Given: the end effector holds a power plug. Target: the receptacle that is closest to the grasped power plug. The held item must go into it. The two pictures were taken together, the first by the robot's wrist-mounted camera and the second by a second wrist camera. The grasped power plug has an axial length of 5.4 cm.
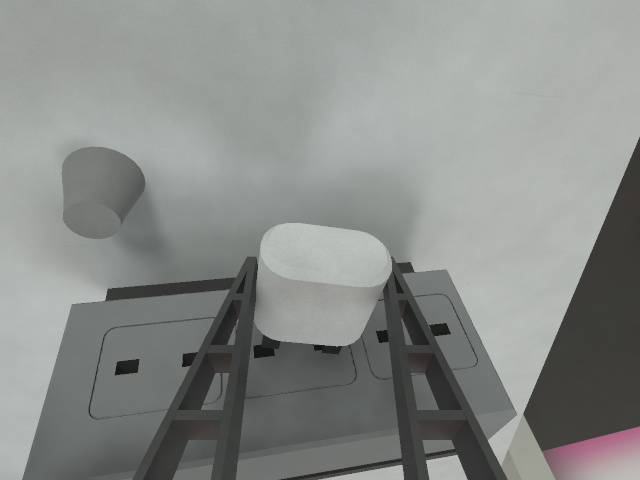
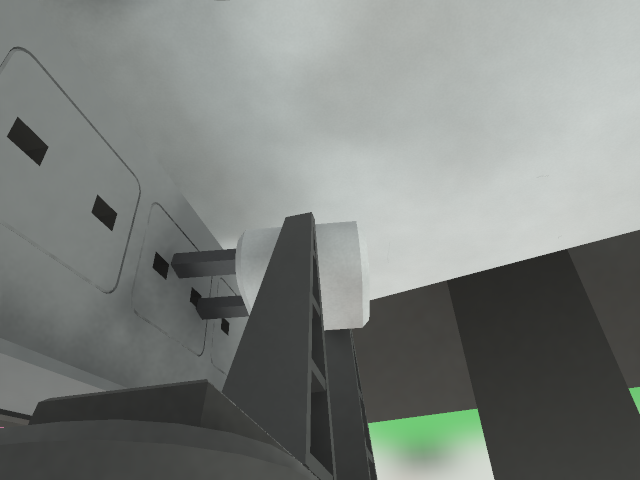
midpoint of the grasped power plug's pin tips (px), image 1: (300, 346)
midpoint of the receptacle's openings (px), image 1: (293, 347)
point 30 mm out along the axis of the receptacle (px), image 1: (296, 300)
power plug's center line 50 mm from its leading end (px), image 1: (326, 257)
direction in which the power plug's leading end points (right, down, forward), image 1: [-0.18, 0.69, 0.71]
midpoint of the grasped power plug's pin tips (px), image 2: (187, 289)
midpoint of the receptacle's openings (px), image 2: (179, 283)
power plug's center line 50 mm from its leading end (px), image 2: (353, 276)
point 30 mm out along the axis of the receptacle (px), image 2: (277, 270)
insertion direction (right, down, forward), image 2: [-0.98, 0.14, 0.13]
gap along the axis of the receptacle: 1.6 mm
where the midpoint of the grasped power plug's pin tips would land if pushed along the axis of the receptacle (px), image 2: (182, 289)
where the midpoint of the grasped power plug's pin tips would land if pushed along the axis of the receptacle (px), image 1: (300, 348)

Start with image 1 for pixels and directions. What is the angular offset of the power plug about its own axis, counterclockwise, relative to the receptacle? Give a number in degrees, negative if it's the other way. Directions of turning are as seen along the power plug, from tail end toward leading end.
-10

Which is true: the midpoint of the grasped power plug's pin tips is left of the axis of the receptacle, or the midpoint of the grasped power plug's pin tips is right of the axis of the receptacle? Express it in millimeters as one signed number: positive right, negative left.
+2.4

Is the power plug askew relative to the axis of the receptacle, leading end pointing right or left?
left

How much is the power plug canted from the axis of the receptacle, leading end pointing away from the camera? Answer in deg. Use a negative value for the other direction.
-1

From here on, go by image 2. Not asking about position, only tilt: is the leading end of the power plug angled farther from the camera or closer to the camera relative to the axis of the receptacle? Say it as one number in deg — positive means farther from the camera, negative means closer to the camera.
-5
